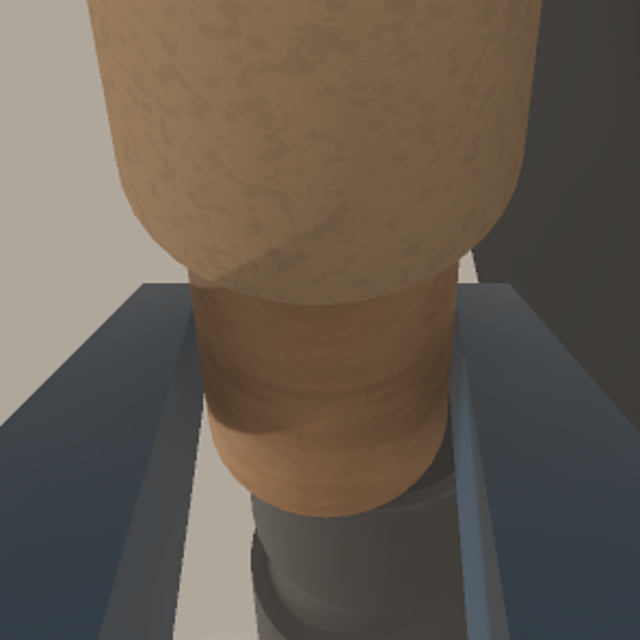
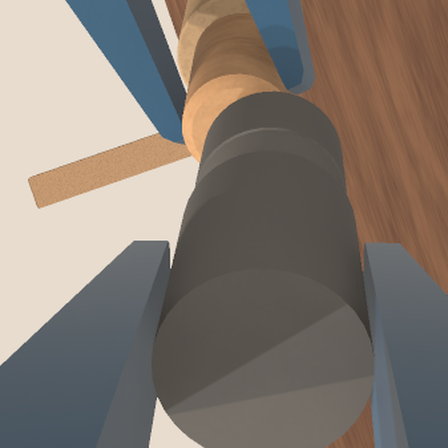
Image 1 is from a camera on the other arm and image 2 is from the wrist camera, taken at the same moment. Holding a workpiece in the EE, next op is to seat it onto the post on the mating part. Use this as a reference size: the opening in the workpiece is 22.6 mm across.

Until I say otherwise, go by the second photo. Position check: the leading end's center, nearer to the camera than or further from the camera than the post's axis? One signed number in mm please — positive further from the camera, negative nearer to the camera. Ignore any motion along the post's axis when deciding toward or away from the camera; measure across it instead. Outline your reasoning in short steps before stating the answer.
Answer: The second photo: leading end at [272, 156], post at [238, 131]
The first photo: leading end at [375, 390], post at [328, 416]
Let g be the gap along the axis, d the offset away from the second photo's camera, and s the offset to the right in the second photo
s ≈ 6.4 mm
In the second photo it looks 4.3 mm out along the axis: 0.4 g + 0.91 d - 0.04 s = 4.3
In the first photo it looks -2.2 mm out along the axis: 0.48 g - 0.79 d - 0.38 s = -2.2
Solving: g = 5.1 mm, d = 2.8 mm
Answer: 2.8

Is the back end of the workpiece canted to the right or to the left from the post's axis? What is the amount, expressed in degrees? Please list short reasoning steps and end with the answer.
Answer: Leading end at [272, 156]
50 mm back along its center line: [266, 289]
If it were straight, that would be at [275, 308]
The difference has a component of 9.4 px to the left
At about 7.15 px/mm, that's 9.4 / 7.15 = 1.3 mm
Its back end leans asin(1.3 / 50) = 1° that way, so its leading end points to the right
Answer: 1 degree left

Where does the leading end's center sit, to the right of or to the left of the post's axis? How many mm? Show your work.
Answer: Leading end at [272, 156], post at [238, 131]
Gap along the axis ≈ 5.1 mm
Pushed straight on, it lands at [272, 145]
Its miss has a component of 34.1 px to the right
Scale that way ≈ 5.31 px/mm
Offset = 34.1 / 5.31 = 6.4 mm
Answer: 6.4 mm right

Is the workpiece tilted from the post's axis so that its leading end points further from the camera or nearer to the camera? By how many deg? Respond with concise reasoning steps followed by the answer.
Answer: If it were straight, the workpiece would be seen about 25° from end-on
It's seen about 22° from end-on
Its back end leans 25 - 22 = 3° nearer to the camera, so its leading end points further from the camera
Answer: 3 degrees further
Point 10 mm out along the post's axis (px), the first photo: [329, 467]
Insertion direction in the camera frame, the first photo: [0.00, -0.65, -0.76]
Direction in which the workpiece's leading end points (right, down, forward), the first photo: [-0.01, -0.70, -0.72]
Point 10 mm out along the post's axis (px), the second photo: [237, 153]
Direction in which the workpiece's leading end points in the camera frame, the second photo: [0.02, -0.31, 0.95]
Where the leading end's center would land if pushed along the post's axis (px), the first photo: [376, 363]
